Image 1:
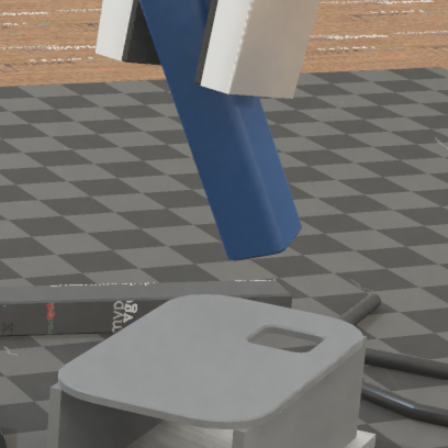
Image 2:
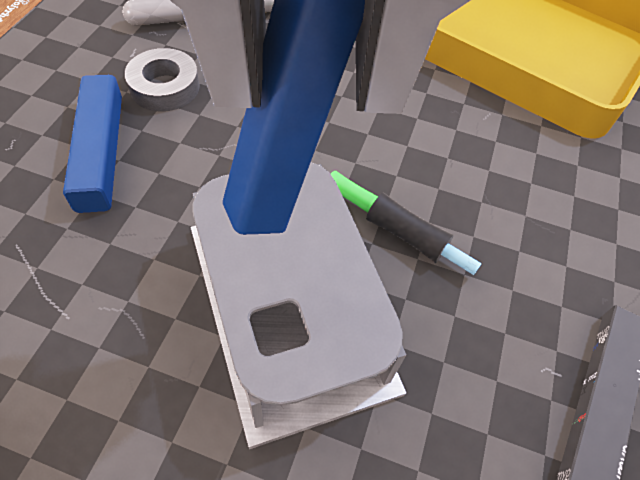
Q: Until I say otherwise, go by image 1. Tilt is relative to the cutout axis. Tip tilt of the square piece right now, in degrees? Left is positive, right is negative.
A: -22°
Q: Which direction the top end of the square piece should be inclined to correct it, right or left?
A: It should be inclined to the right.
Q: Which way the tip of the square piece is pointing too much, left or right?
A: It points too much to the right.
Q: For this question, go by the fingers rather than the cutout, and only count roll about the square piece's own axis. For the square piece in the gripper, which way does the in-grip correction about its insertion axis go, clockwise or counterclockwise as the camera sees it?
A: clockwise
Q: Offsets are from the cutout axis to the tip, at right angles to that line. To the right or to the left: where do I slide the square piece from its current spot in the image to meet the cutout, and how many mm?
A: To the right, 7.0 mm
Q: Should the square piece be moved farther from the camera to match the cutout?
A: Yes
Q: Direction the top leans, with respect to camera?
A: Toward the camera.
